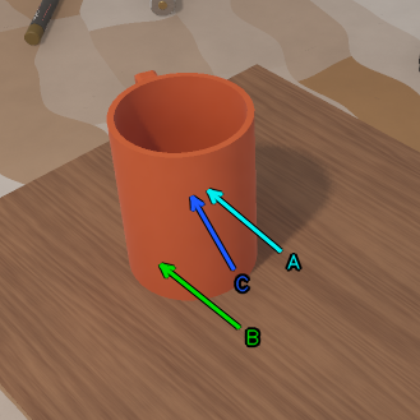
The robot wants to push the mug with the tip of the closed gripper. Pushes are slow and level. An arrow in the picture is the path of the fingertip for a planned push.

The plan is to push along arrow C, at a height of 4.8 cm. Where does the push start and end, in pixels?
From [233, 268] to [192, 197]

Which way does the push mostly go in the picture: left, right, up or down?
up

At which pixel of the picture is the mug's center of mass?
[184, 189]

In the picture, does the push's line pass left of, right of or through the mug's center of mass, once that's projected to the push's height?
Through it

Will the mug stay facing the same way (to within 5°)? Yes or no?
Yes
